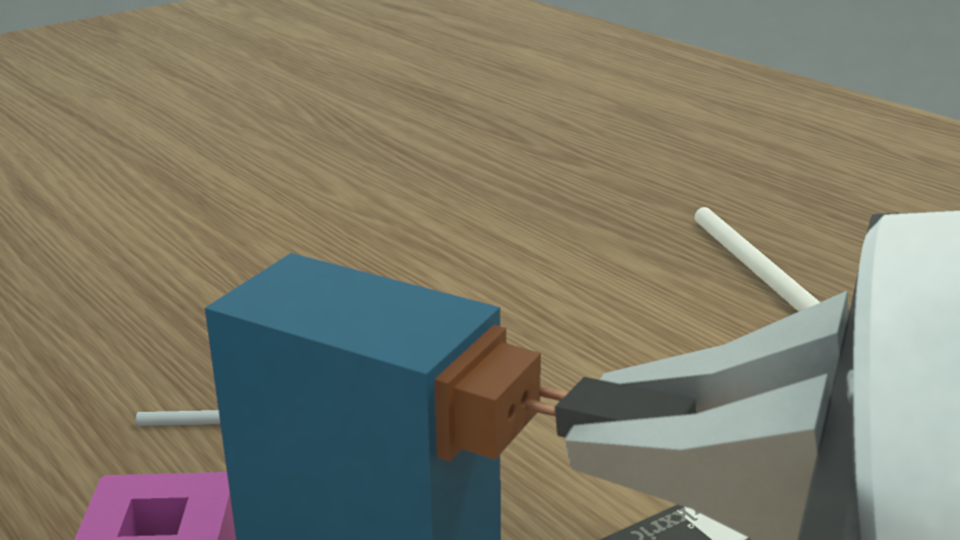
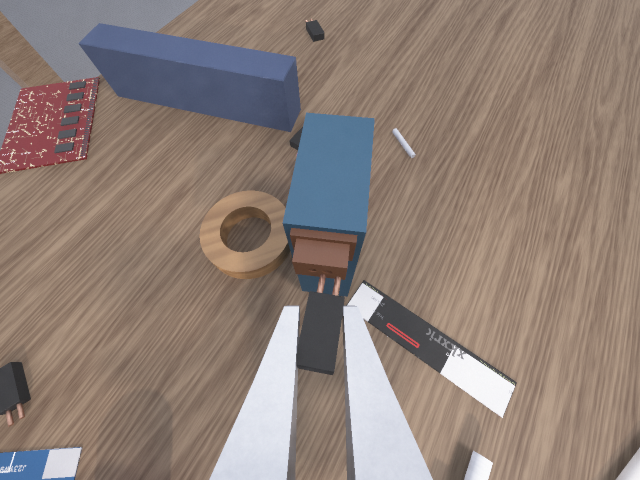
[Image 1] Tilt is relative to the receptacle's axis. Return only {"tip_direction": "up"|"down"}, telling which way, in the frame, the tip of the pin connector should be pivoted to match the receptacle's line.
{"tip_direction": "up"}
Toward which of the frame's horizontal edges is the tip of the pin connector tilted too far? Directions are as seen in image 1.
Toward the bottom edge
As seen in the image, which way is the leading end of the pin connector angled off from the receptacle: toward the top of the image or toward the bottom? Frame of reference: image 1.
bottom
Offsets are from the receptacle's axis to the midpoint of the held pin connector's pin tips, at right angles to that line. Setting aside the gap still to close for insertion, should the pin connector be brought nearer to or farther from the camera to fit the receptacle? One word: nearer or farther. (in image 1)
nearer
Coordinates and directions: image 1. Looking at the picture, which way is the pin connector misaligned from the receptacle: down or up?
Up
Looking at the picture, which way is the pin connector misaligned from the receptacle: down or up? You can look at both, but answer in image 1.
Up
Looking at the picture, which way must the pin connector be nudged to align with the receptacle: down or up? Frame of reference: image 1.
Down
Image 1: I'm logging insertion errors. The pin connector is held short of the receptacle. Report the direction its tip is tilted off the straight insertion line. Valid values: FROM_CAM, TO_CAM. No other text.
FROM_CAM
